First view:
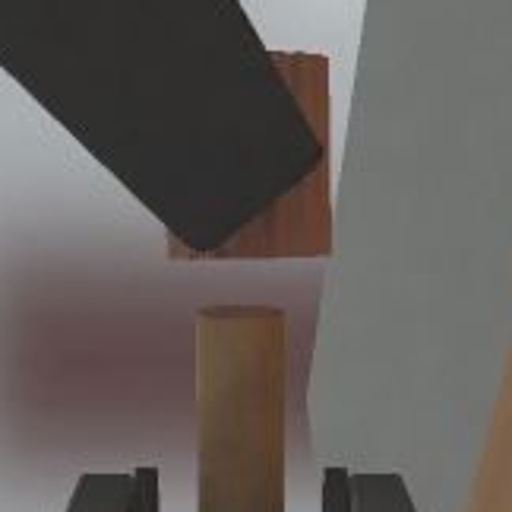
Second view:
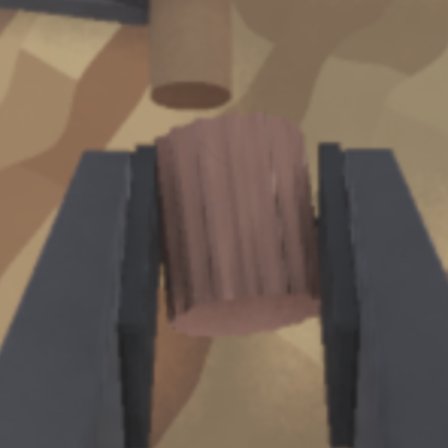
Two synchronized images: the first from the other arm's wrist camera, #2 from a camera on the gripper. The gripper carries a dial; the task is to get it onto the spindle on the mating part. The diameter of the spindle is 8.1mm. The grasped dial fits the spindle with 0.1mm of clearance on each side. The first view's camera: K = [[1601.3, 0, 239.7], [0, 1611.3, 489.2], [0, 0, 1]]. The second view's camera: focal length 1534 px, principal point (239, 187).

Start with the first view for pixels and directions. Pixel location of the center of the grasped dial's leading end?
(249, 257)
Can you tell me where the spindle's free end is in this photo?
(240, 312)
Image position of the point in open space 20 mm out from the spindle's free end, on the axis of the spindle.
(240, 83)
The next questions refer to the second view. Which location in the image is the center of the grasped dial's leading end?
(226, 142)
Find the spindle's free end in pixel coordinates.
(190, 96)
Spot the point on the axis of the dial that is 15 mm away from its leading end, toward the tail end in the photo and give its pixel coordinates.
(245, 290)
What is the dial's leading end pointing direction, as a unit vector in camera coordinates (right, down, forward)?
[-0.12, -0.94, 0.32]
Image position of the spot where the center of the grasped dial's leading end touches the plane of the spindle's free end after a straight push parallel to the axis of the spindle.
(226, 99)
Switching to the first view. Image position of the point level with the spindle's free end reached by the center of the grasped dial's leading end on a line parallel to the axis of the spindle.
(249, 305)
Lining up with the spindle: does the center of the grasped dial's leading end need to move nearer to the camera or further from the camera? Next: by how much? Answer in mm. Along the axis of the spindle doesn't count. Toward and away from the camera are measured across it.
nearer, 3.5 mm
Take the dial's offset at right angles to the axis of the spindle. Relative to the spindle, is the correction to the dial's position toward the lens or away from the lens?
Toward the lens
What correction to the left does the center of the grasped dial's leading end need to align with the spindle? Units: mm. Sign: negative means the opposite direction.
0.8
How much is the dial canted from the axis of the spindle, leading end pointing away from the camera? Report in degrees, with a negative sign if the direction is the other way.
-6.5
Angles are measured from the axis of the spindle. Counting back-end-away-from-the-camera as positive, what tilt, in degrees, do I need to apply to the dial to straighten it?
-6.5 degrees
